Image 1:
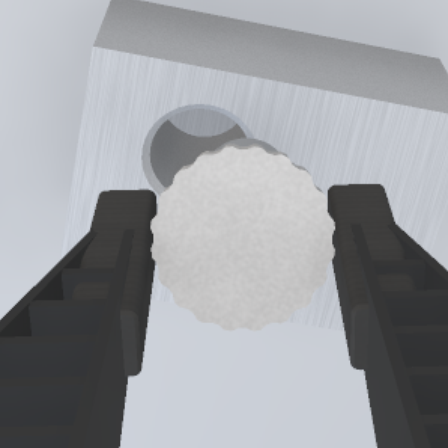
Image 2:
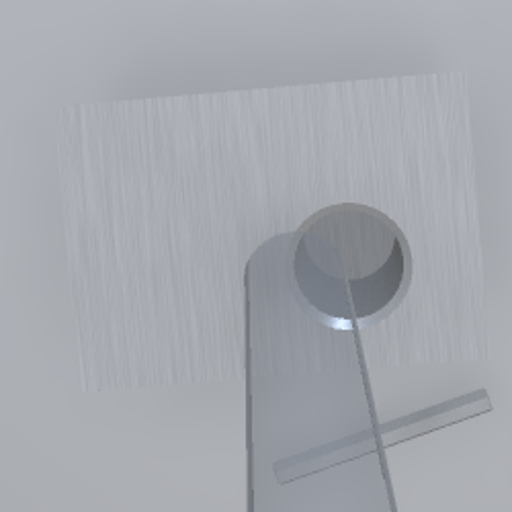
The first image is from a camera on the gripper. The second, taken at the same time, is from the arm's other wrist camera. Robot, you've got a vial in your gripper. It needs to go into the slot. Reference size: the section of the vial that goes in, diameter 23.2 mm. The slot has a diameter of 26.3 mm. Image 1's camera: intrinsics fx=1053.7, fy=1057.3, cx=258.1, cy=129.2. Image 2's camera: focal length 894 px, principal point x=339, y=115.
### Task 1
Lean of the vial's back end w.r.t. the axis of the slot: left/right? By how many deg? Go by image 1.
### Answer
Left, 2°
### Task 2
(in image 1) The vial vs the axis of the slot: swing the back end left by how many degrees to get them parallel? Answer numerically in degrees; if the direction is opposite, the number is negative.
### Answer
-2
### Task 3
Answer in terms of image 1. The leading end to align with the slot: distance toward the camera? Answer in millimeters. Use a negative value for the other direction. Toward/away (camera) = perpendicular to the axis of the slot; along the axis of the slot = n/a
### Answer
3
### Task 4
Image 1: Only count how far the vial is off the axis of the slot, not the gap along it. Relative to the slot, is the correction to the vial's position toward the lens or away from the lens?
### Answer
Toward the lens
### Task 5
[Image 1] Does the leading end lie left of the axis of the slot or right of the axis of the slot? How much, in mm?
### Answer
Right, 12 mm
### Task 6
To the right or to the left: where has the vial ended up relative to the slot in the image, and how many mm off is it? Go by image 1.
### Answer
To the right, 12 mm
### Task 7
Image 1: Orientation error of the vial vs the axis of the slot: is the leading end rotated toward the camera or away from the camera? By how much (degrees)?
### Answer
Away, 21°
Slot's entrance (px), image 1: x=200, y=158
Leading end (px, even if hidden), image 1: x=246, y=183
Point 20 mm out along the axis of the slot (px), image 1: x=198, y=192
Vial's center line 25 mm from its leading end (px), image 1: x=245, y=192
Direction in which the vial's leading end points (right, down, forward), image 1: [-0.01, -0.03, 1.00]
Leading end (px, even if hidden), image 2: x=295, y=274
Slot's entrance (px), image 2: x=348, y=266
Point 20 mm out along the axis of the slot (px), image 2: x=348, y=285
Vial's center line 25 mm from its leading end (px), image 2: x=302, y=339
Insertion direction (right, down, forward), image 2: [0.01, -0.03, 1.00]
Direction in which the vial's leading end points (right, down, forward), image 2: [-0.11, -0.36, 0.93]
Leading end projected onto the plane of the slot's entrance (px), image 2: x=297, y=267
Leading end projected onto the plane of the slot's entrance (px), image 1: x=245, y=170
